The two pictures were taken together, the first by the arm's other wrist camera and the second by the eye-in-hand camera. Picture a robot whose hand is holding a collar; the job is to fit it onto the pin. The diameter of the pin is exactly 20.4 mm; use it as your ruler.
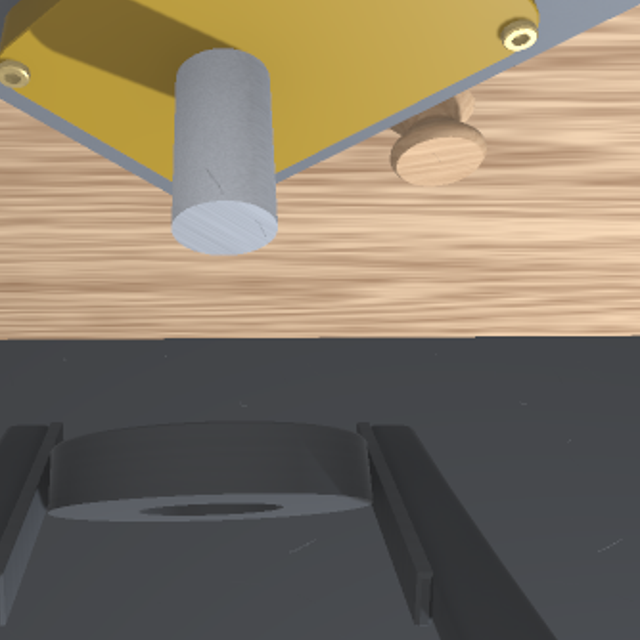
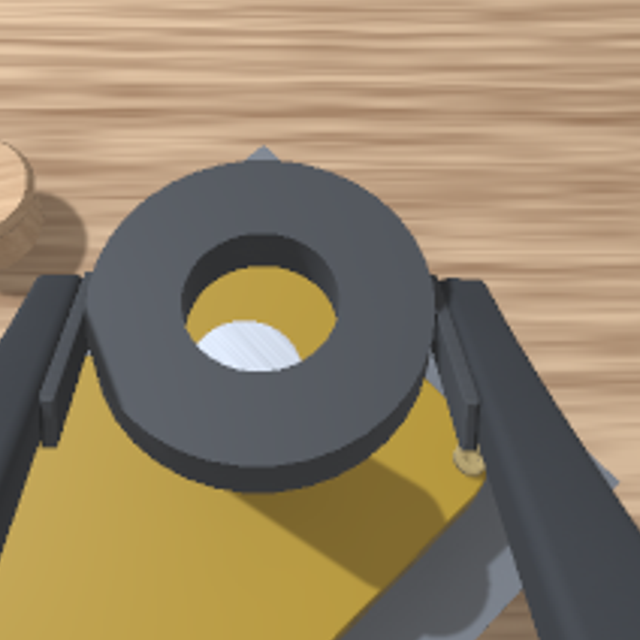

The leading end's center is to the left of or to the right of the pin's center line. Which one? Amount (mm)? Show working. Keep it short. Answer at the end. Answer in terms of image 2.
Leading end at (261, 331), pin at (244, 376)
Gap along the axis ≈ 44.2 mm
Pushed straight on, it lands at (260, 429)
Its miss has a component of 15.9 px right
Scale that way ≈ 5.84 px/mm
Offset = 15.9 / 5.84 = 2.7 mm
So: right, 2.7 mm
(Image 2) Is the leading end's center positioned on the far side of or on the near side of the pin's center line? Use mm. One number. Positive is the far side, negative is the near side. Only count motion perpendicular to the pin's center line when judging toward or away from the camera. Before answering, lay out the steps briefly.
Image 2: leading end at (261, 331), pin at (244, 376)
Image 1: leading end at (209, 448), pin at (224, 229)
Let g be the gap along the axis, d the offset away from image 2's camera, and s the offset to the right in image 2
s ≈ 2.7 mm
In image 2 it looks 6.0 mm out along the axis: 0.34 g + 0.94 d - 0.02 s = 6.0
In image 1 it looks 33.1 mm out along the axis: 0.86 g + 0.51 d = 33.1
Solving: g = 44.1 mm, d = -9.5 mm
So: -9.5
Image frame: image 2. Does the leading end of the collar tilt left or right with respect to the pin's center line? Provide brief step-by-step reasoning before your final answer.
Leading end at (261, 331)
10 mm back along its center line: (260, 294)
If it were straight, that would be at (262, 303)
The difference has a component of 2.1 px left
At about 7.53 px/mm, that's 2.1 / 7.53 = 0.3 mm
Its tail end leans asin(0.3 / 10) = 2° that way, so its leading end points right
So: right
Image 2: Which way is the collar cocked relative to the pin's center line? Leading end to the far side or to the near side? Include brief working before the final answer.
Leading end at (261, 331)
10 mm back along its center line: (260, 294)
If it were straight, that would be at (262, 303)
The difference has a component of 9.2 px to the far side
At about 7.01 px/mm, that's 9.2 / 7.01 = 1.3 mm
Its tail end leans asin(1.3 / 10) = 7° that way, so its leading end points to the near side
So: near side
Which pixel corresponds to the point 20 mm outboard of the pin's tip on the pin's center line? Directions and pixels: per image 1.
(225, 326)
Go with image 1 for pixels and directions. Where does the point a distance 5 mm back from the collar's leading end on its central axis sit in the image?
(210, 483)
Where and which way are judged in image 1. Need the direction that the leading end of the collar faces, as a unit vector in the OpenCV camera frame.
[-0.03, -0.90, 0.43]
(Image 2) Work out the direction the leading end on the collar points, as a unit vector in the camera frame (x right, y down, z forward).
[0.01, 0.64, 0.77]
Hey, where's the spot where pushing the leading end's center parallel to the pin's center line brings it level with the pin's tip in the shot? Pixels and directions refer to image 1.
(209, 203)
